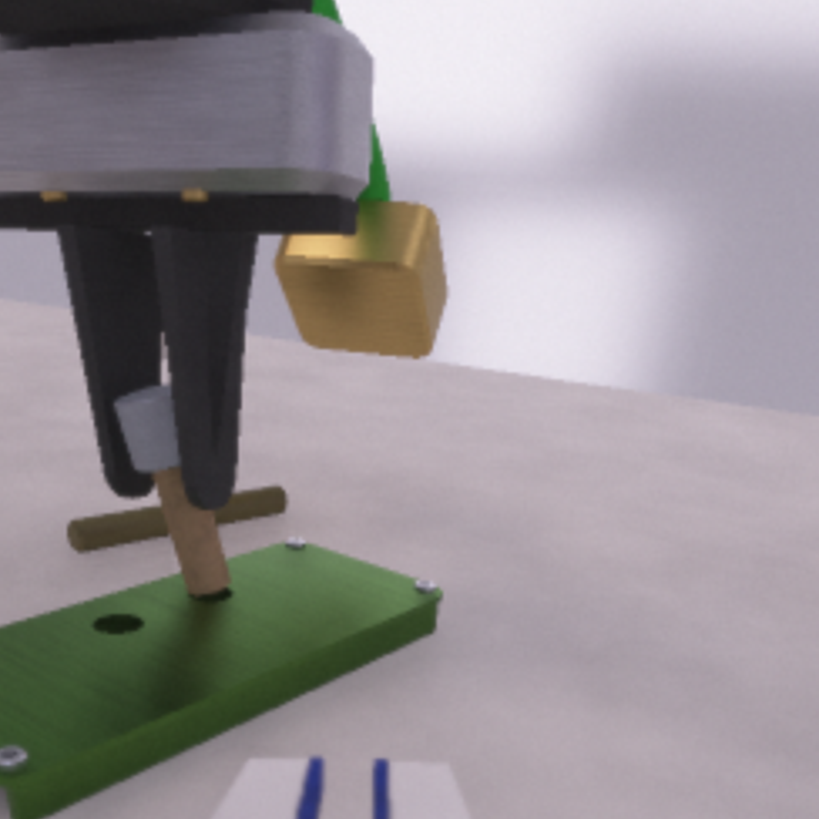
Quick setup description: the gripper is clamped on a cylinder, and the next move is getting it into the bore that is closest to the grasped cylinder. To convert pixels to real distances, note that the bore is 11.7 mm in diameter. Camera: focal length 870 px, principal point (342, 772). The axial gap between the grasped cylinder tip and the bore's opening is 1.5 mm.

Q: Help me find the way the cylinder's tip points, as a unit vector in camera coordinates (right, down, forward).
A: [0.19, 0.82, 0.54]

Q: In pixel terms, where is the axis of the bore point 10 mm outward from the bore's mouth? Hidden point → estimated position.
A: (209, 554)

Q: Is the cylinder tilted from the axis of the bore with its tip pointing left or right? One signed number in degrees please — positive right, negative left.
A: 14

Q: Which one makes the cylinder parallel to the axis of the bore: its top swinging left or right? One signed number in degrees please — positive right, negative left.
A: 14

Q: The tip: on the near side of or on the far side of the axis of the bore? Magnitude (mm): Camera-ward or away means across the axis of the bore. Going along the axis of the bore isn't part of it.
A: Can't tell exactly from this view: somewhere between 1.0 mm to the near side and 9.0 mm to the far side. A closer look or another angle would help.

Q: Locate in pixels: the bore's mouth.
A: (210, 593)

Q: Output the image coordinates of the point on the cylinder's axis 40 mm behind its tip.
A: (162, 422)

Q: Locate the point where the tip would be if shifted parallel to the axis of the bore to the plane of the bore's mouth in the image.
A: (209, 591)

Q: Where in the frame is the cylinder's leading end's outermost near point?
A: (209, 593)

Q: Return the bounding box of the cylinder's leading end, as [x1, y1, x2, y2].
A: [187, 576, 231, 594]

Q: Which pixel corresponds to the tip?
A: (209, 585)
